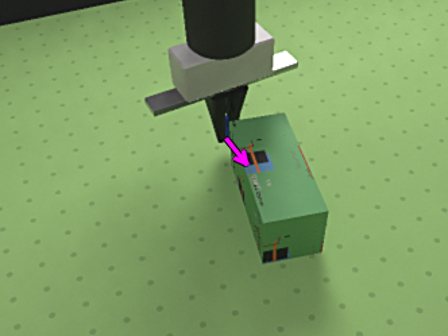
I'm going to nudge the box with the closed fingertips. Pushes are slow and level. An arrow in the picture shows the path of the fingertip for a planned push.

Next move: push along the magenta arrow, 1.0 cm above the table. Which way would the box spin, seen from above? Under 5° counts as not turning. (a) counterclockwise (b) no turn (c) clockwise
b

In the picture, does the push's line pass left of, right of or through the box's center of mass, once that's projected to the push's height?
Through it

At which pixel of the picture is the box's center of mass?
(274, 185)

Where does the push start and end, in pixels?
From (227, 139) to (246, 163)
